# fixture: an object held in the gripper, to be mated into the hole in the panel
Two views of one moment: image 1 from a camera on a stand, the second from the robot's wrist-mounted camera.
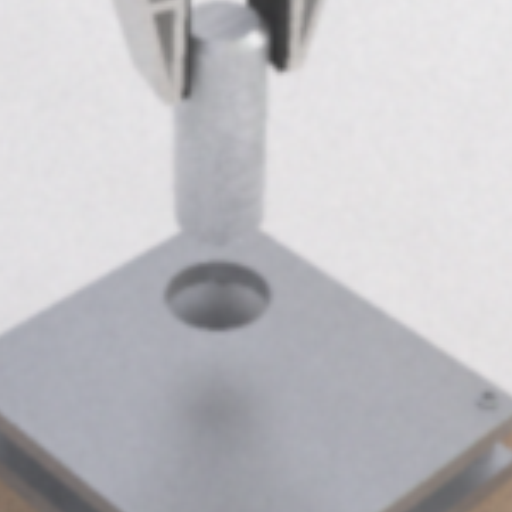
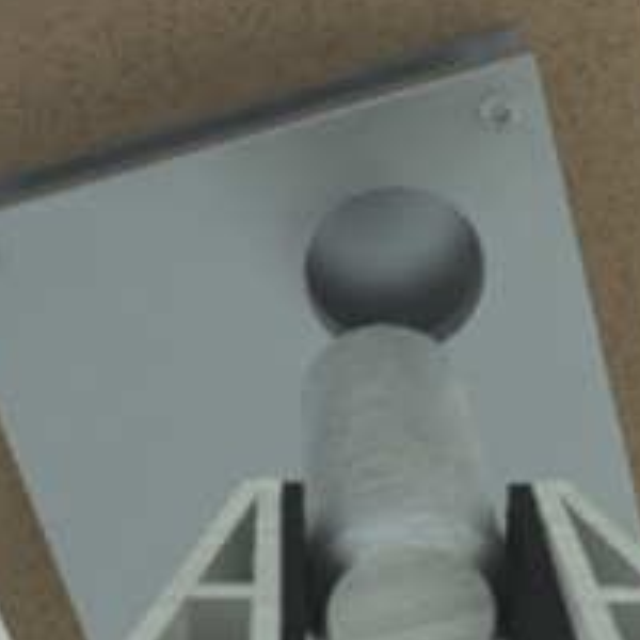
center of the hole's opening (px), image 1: (217,295)
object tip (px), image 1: (219,221)
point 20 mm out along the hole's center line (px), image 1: (218,222)
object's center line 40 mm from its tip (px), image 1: (220,57)
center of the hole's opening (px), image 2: (394,273)
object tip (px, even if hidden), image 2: (381,394)
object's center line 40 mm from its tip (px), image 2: (404,570)
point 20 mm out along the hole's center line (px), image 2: (404,332)
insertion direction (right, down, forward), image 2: [0.04, -0.42, 0.91]
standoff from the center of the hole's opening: 25.1 mm
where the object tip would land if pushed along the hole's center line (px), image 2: (371,315)
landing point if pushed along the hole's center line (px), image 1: (218,314)

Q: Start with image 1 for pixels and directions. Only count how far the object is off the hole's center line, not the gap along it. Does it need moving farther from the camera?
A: Yes.

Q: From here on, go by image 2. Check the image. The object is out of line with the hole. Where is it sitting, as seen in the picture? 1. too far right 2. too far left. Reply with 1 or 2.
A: 2

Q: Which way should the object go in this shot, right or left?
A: It should go right.
